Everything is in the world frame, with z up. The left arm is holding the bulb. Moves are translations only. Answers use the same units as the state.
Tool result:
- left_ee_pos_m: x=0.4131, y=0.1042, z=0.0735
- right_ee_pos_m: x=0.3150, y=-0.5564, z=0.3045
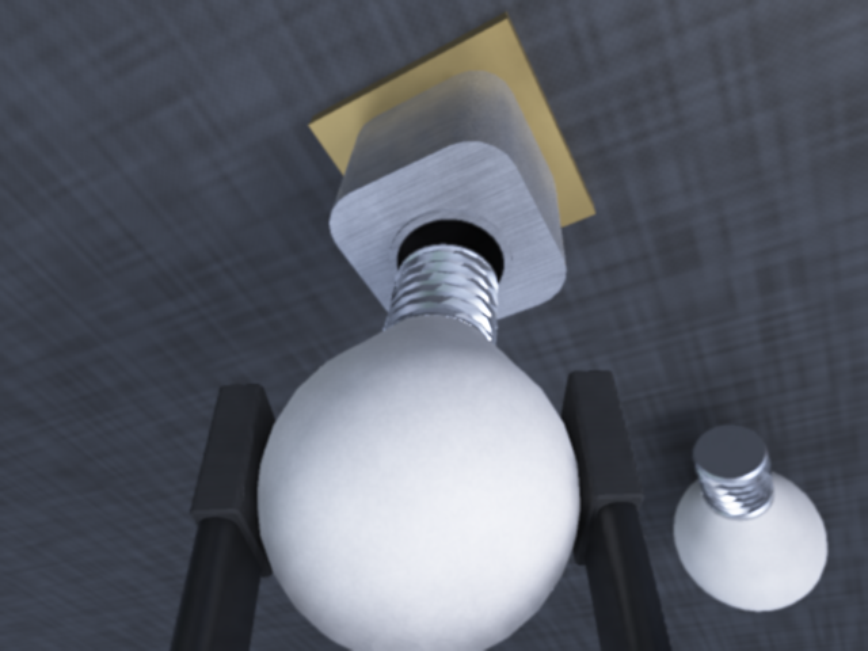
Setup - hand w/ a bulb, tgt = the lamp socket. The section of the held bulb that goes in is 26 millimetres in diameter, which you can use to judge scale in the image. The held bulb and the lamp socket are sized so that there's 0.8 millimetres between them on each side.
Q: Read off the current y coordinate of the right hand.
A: -0.5564
